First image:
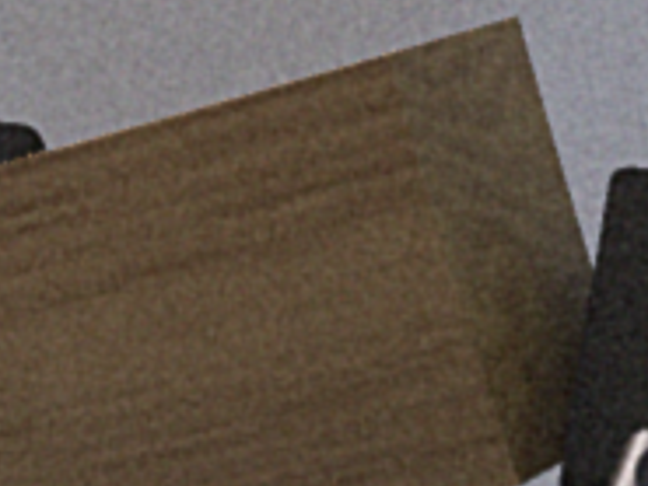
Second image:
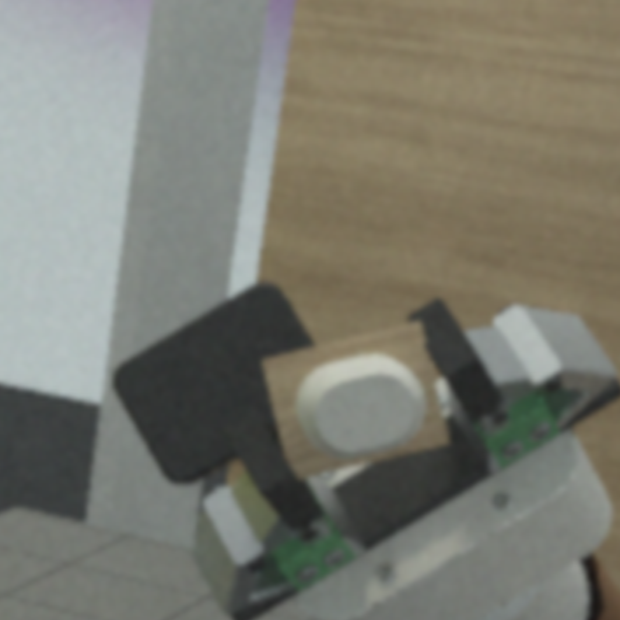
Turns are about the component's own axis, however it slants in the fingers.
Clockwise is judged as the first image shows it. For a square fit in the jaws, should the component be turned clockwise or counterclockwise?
clockwise
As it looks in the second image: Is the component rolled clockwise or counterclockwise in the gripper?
clockwise
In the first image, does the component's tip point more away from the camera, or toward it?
away
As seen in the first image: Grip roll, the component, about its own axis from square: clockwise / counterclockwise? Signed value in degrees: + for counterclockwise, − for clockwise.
19
